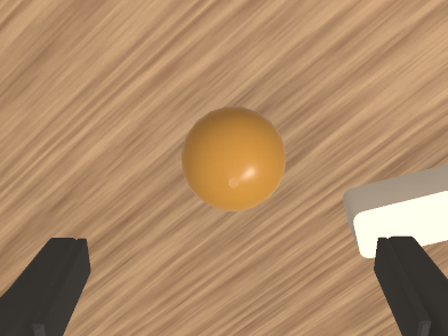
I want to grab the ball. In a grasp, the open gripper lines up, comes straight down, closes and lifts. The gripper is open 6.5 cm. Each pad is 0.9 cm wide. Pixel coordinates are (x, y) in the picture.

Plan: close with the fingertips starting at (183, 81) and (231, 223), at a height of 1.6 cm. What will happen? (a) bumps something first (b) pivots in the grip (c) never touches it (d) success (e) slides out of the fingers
d
